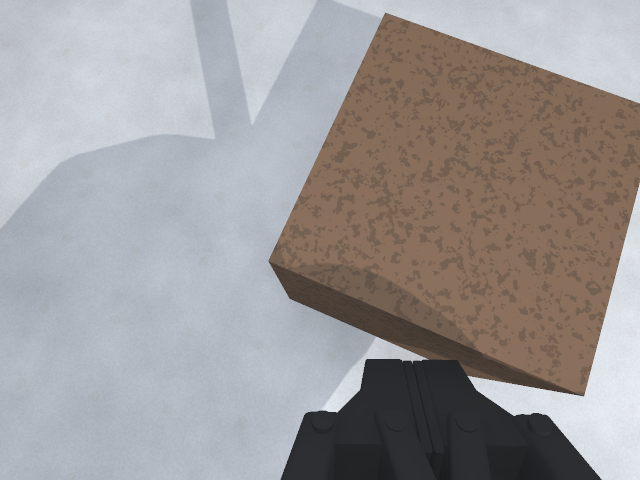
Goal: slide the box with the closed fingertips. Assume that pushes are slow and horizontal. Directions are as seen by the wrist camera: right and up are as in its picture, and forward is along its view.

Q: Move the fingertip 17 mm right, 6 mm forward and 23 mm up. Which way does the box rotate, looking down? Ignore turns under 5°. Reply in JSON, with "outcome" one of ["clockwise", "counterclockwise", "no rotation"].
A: {"outcome": "counterclockwise"}

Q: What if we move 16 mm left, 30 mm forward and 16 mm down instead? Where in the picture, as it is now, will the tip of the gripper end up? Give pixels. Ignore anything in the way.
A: [339, 399]

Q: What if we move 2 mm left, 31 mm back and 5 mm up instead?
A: [431, 411]

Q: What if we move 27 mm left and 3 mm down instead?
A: [302, 393]
